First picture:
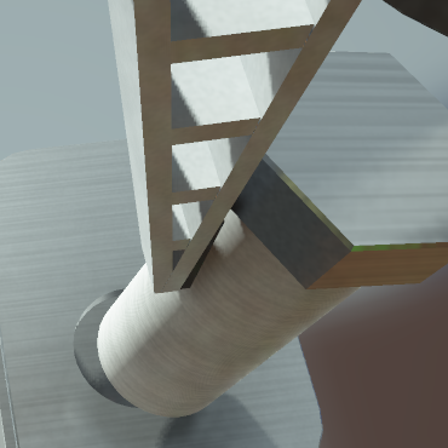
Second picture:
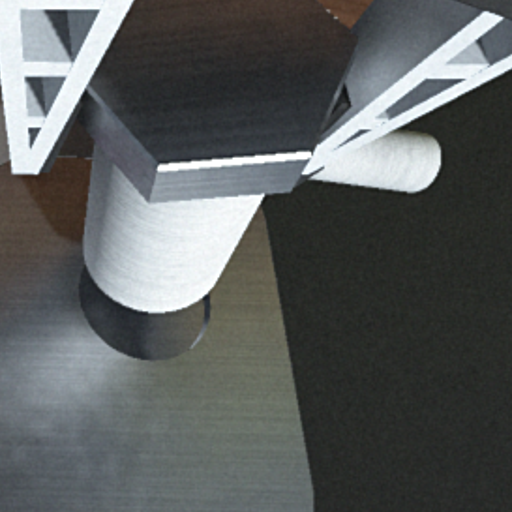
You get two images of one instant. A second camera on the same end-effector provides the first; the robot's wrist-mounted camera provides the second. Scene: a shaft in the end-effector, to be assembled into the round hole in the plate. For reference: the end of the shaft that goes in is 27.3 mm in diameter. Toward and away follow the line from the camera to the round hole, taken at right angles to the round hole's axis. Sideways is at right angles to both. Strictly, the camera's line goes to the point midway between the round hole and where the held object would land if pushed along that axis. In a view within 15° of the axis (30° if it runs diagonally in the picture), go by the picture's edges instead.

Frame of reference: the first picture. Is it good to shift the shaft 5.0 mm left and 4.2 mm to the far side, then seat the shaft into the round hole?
No. Swing the shaft's rear end 9° left and 8° to the near side, pivoting on its leading end. Then make that move, and slide it straight in.
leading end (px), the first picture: (162, 352)
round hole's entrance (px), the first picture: (137, 346)
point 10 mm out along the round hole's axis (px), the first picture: (146, 328)
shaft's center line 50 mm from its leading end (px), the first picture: (294, 220)
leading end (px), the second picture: (152, 247)
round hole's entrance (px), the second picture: (144, 296)
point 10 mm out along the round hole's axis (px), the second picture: (160, 280)
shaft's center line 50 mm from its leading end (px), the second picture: (190, 127)
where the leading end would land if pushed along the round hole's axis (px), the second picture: (134, 268)
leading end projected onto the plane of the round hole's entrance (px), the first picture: (151, 373)
